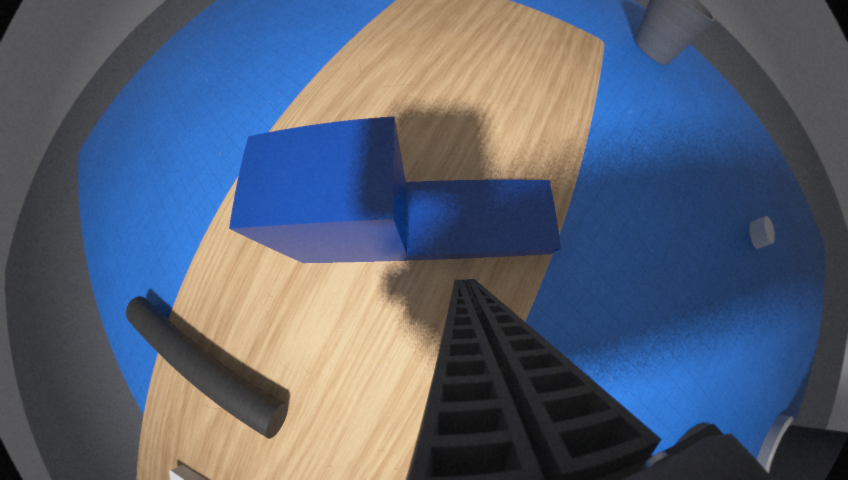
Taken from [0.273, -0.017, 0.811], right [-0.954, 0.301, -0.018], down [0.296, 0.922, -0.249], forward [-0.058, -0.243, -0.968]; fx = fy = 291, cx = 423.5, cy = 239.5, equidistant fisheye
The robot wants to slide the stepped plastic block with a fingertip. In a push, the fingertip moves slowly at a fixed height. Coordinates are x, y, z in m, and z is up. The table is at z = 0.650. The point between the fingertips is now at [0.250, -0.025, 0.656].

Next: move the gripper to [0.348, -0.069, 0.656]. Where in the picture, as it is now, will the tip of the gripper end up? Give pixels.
[280, 261]

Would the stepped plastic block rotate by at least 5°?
No

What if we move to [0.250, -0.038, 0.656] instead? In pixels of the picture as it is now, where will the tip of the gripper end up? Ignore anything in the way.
[457, 263]

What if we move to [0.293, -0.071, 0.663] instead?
[363, 226]
